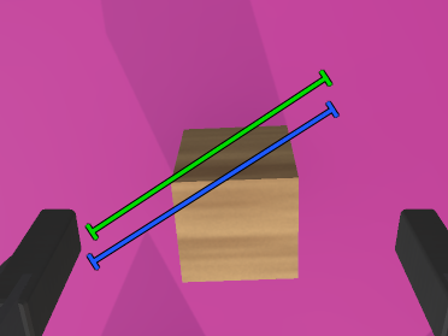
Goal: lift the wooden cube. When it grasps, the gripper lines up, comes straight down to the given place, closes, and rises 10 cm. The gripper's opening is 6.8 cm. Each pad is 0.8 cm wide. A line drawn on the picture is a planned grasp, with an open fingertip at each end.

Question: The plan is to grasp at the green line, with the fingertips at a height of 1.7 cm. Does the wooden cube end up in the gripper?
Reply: No
